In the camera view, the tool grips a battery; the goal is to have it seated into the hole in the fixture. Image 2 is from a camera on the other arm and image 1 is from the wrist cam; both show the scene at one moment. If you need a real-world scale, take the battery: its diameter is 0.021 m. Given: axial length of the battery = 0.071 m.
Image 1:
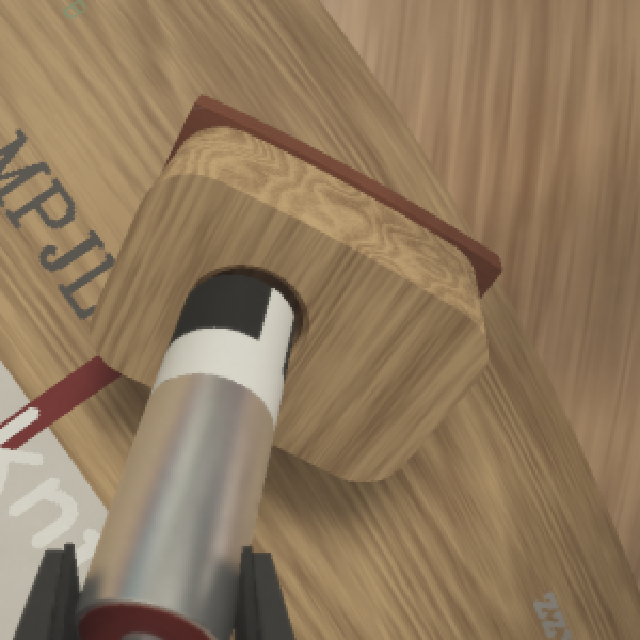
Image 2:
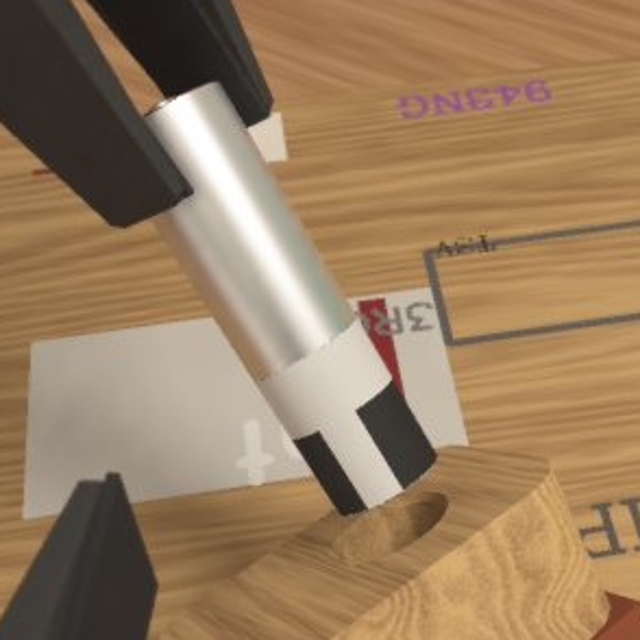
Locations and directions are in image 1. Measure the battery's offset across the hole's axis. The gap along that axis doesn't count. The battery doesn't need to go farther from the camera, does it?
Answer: Yes, it does.
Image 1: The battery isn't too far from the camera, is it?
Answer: No, it isn't.
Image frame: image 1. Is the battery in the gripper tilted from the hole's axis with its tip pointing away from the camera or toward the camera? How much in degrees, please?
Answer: Toward, 7 deg
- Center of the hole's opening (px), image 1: (245, 321)
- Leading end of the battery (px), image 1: (238, 320)
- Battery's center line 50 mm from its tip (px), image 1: (180, 527)
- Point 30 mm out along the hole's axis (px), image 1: (218, 408)
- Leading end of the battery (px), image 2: (388, 484)
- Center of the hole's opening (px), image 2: (388, 527)
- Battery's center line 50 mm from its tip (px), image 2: (233, 231)
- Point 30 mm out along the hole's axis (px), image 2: (314, 386)
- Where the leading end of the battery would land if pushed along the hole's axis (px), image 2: (408, 524)
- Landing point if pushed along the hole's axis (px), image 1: (246, 298)
